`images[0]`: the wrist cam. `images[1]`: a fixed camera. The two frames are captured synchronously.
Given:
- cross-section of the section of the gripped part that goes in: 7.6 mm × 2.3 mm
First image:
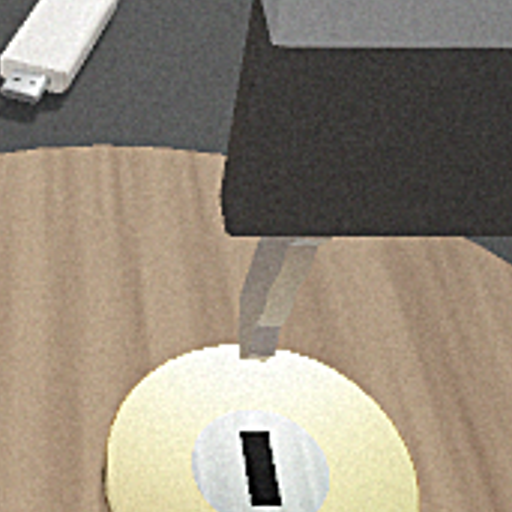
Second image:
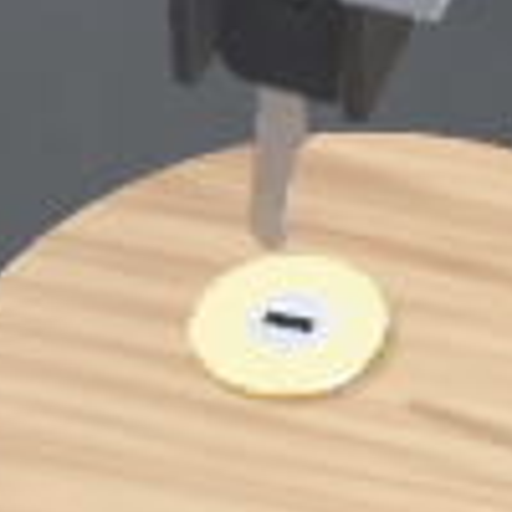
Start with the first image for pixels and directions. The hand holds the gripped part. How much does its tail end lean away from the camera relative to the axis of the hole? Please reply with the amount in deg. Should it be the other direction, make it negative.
-6

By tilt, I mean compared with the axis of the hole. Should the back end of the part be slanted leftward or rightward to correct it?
It should be slanted leftward.

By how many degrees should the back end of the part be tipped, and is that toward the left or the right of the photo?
6°, toward the left.
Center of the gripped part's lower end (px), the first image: (251, 349)
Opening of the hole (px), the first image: (260, 467)
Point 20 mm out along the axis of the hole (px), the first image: (288, 340)
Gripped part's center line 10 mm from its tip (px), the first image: (275, 287)
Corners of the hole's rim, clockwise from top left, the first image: (238, 431), (268, 431), (282, 505), (251, 505)
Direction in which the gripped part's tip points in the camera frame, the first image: [-0.05, 0.66, 0.75]
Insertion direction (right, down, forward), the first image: [0.01, 0.76, 0.65]
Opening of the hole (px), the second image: (288, 321)
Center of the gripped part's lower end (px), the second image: (272, 246)
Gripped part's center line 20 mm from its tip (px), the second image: (282, 144)
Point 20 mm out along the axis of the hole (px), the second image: (279, 226)
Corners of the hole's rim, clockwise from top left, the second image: (267, 310), (317, 320), (311, 333), (260, 323)
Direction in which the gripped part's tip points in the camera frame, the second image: [-0.10, 0.66, 0.75]
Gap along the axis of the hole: 19 mm
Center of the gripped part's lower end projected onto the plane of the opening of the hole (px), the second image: (281, 334)
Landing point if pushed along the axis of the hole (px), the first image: (229, 466)

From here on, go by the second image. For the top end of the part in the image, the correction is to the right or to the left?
left

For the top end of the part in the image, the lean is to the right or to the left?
right

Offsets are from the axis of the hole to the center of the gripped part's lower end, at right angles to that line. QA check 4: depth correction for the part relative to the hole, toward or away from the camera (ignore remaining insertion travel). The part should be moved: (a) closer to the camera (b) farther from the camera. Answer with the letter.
b

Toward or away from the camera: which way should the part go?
Away from the camera
